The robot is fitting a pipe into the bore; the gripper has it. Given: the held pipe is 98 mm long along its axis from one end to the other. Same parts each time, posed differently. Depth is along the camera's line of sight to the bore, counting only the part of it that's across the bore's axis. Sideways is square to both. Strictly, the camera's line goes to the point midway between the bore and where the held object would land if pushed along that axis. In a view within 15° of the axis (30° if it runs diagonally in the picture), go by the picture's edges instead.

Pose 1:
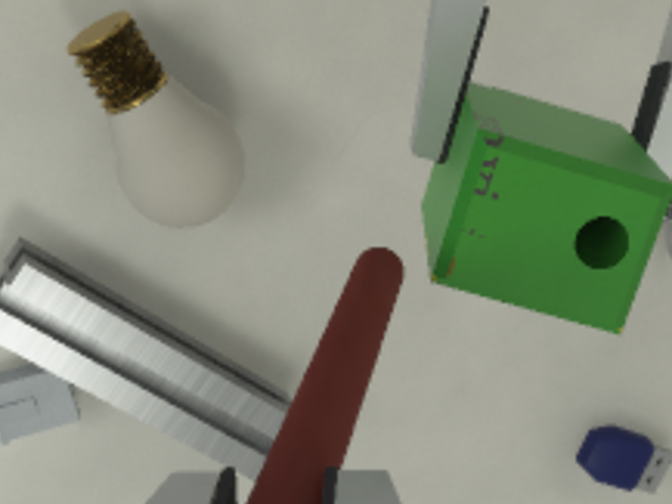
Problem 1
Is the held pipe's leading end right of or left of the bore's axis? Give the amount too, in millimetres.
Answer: 33 mm left
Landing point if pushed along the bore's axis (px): [379, 269]
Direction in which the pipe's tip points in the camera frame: [0.11, -0.37, 0.92]

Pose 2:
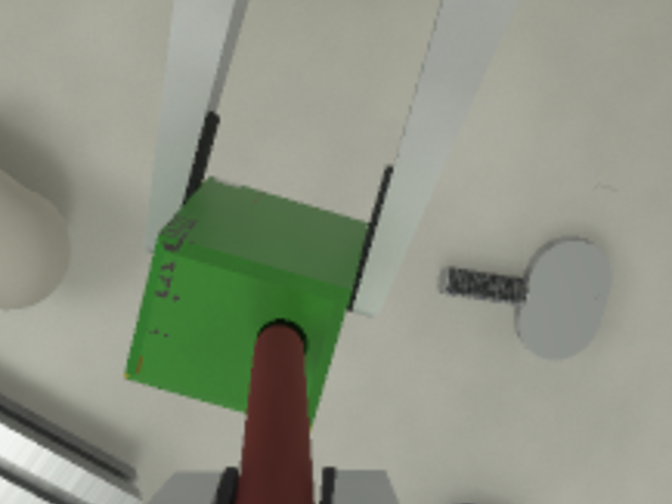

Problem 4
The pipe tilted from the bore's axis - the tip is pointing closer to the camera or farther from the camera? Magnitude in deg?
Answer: 8.2° farther

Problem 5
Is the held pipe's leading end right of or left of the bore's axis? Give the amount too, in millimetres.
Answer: 0 mm
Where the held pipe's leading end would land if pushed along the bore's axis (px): [281, 344]
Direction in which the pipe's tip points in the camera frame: [-0.07, -0.22, 0.97]
